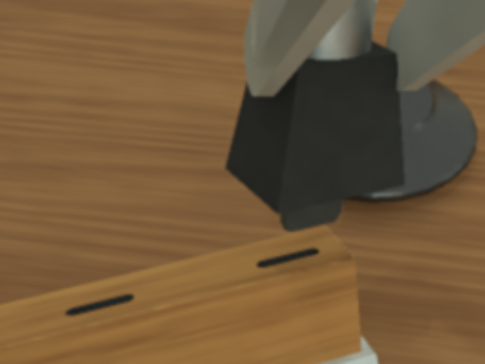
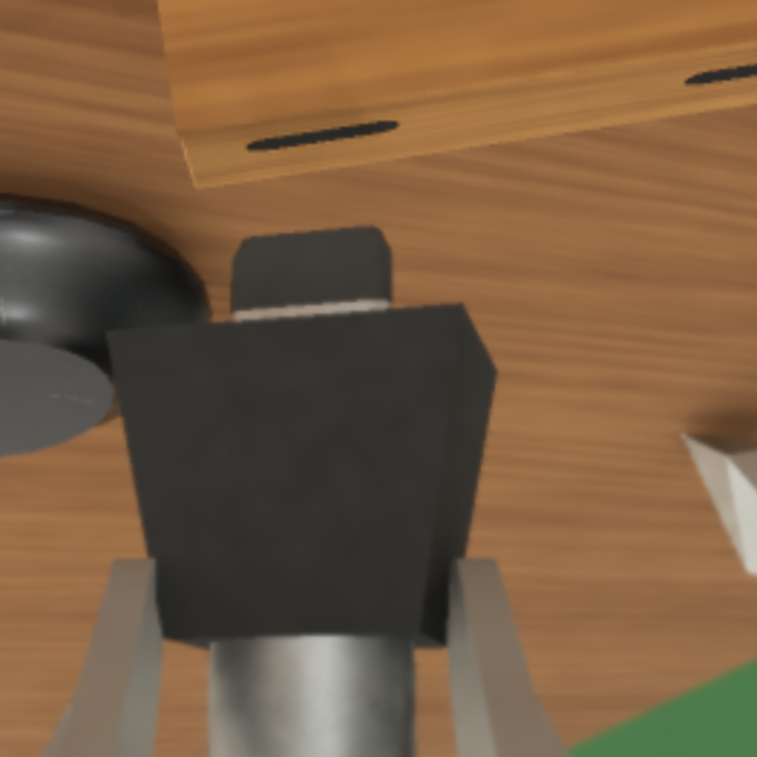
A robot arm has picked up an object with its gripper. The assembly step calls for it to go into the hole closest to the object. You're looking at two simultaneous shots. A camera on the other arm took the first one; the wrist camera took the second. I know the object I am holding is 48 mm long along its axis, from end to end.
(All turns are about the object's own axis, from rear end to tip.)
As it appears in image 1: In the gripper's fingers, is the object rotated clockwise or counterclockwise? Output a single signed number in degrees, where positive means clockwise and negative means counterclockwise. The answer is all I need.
-15
